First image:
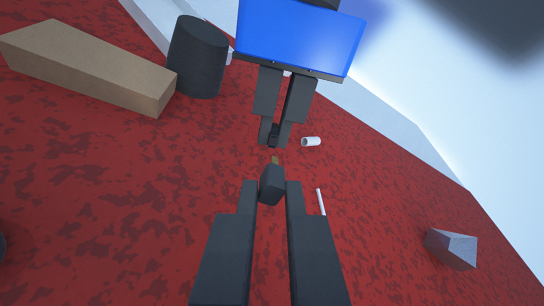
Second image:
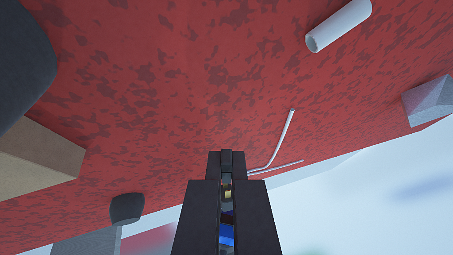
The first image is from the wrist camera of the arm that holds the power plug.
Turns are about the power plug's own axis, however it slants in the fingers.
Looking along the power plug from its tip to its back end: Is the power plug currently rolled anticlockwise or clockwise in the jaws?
Anticlockwise
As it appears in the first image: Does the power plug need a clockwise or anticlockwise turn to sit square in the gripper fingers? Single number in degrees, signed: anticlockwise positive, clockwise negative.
24
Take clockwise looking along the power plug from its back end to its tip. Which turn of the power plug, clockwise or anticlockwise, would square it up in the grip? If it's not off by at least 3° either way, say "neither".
Anticlockwise
